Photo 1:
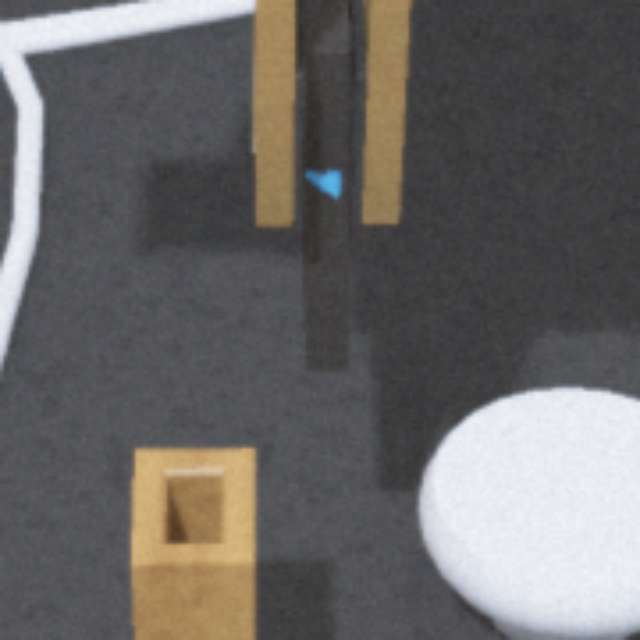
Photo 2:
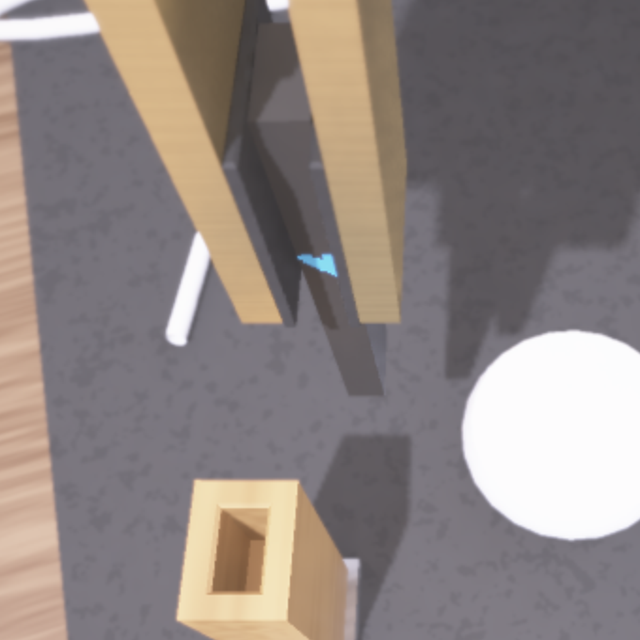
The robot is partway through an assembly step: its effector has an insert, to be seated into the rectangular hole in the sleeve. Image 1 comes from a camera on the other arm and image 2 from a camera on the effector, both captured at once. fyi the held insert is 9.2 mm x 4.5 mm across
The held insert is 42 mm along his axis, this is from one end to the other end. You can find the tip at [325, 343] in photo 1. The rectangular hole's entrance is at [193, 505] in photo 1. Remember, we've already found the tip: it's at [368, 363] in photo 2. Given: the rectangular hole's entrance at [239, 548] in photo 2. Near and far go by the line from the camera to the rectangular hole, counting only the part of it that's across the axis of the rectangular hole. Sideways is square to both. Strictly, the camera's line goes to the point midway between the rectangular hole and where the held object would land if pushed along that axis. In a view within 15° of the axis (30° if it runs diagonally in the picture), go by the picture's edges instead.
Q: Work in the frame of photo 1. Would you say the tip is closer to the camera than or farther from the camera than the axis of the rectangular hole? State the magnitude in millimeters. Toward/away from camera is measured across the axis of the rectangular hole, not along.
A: 24.6 mm farther

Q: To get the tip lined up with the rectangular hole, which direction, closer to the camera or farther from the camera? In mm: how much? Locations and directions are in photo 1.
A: 24.6 mm closer

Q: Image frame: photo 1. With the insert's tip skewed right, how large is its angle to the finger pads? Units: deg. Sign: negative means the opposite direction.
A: 1

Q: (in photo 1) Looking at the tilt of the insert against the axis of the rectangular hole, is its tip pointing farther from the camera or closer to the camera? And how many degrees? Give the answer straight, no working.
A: 2° farther

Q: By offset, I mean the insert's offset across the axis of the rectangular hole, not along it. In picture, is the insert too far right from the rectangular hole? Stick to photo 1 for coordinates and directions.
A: Yes

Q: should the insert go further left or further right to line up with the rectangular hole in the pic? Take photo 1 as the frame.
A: further left
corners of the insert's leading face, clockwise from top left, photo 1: [304, 316], [345, 314], [347, 370], [306, 372]
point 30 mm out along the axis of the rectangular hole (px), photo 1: [189, 283]
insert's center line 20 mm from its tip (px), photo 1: [326, 202]
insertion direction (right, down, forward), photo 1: [0.05, 0.68, 0.73]
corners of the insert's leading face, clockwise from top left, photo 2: [352, 332], [387, 331], [384, 396], [348, 396]
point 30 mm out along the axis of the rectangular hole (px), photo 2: [131, 440]
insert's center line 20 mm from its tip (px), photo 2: [339, 265]
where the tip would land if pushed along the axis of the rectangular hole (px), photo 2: [369, 369]
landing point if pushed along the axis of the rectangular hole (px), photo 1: [325, 352]

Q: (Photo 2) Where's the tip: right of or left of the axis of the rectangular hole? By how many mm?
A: 24.2 mm right

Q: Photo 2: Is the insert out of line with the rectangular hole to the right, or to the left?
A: right
